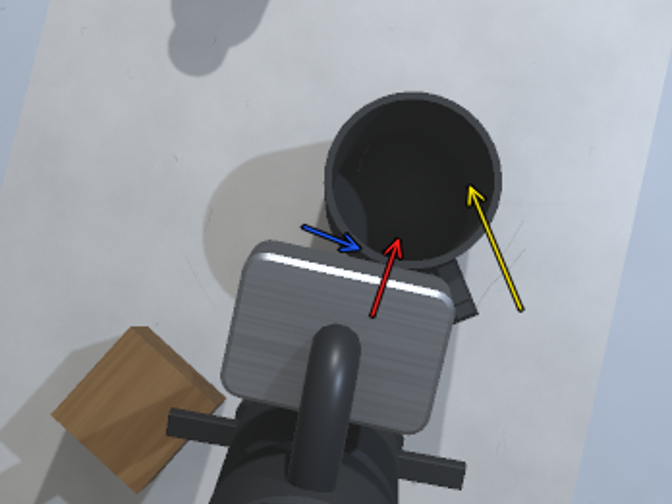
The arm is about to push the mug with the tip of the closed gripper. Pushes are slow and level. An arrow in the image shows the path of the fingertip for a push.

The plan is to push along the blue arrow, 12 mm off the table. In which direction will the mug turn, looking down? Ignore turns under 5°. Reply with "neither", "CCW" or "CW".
CCW
